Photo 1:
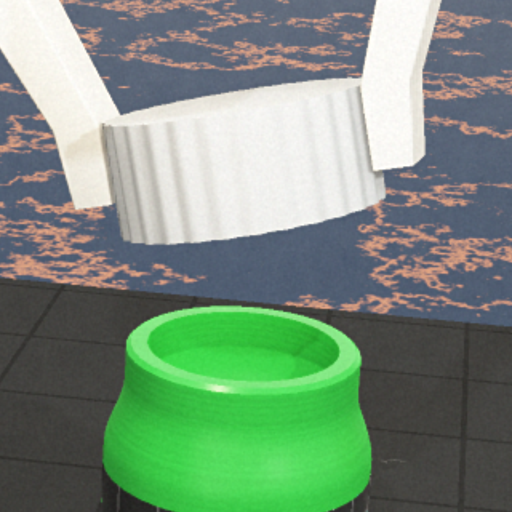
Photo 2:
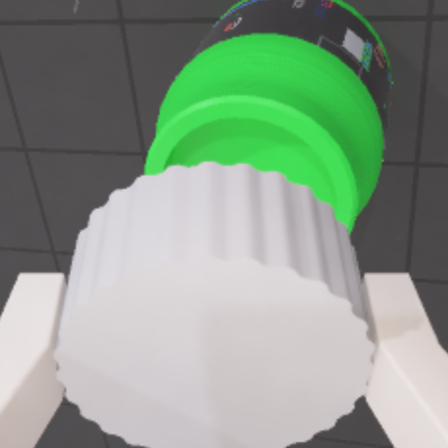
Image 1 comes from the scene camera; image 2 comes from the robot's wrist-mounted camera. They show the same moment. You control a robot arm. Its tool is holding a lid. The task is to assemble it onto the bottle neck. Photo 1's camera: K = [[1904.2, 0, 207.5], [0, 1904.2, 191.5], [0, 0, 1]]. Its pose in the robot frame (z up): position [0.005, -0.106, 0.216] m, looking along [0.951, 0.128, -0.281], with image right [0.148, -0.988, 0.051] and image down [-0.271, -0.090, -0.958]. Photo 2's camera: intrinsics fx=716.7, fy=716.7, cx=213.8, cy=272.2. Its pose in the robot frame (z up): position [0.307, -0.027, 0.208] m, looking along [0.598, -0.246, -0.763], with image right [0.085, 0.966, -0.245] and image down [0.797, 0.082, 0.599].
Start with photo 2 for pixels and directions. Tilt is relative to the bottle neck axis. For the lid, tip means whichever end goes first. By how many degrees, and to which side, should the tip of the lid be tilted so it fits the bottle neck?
15° to the right
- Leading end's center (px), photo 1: (253, 215)
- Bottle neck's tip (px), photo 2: (246, 199)
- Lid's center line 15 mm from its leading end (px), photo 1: (242, 146)
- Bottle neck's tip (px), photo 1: (243, 344)
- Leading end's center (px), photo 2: (214, 277)

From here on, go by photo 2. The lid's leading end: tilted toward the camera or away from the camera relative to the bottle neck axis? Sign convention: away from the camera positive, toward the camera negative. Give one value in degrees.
-2
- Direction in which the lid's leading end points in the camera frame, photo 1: [0.16, 0.98, 0.12]
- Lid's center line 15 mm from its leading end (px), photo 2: (214, 331)
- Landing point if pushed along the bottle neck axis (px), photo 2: (245, 201)
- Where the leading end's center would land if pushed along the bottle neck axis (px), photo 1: (245, 344)
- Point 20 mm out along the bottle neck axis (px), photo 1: (248, 258)
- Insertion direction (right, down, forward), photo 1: [-0.05, 0.96, 0.28]

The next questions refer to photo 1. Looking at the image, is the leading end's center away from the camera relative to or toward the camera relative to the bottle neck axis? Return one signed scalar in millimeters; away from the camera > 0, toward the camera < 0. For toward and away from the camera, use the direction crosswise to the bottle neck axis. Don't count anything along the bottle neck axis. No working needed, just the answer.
0.4
